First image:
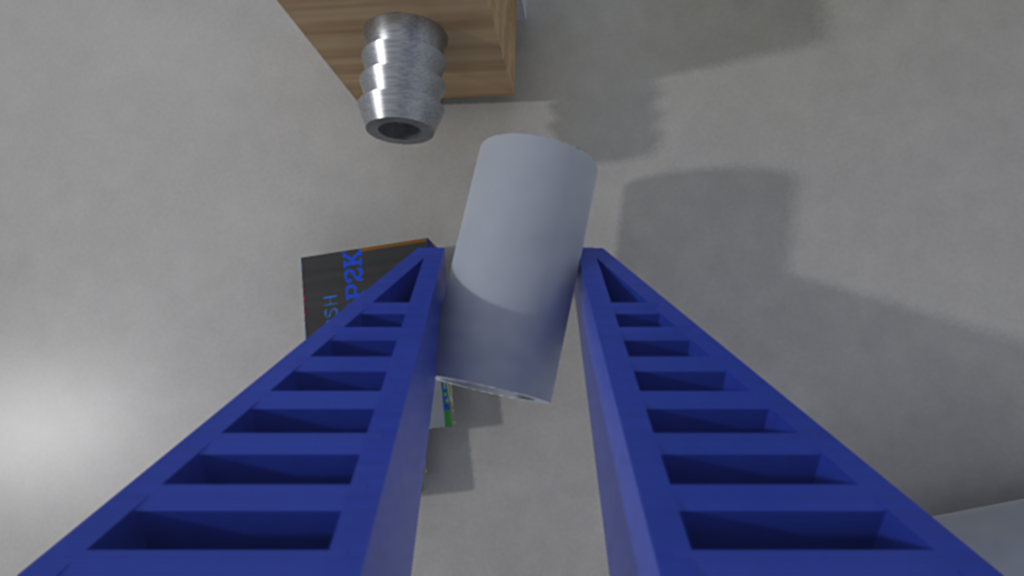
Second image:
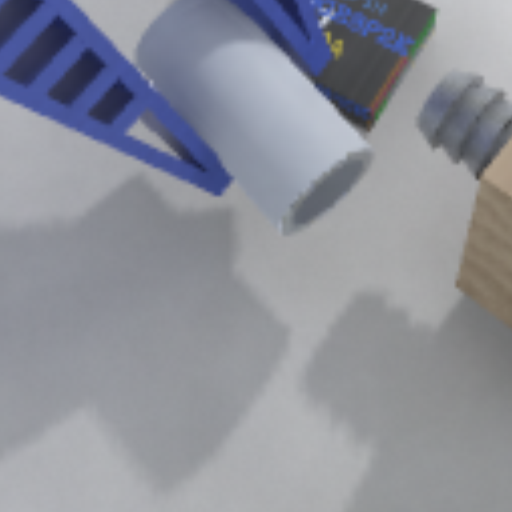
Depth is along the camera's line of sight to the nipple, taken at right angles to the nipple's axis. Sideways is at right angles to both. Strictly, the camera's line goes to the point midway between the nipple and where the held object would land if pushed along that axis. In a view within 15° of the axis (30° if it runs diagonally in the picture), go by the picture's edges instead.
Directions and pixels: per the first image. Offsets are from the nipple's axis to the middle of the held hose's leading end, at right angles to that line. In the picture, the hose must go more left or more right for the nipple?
More left
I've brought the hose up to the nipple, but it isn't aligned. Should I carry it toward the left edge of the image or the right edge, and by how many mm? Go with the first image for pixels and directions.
The left edge, 23.1 mm
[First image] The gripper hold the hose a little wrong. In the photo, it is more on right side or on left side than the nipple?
Right side
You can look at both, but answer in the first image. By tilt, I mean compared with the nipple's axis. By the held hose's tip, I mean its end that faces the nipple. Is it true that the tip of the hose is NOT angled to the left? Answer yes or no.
yes
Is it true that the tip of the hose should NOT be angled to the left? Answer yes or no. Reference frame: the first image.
no
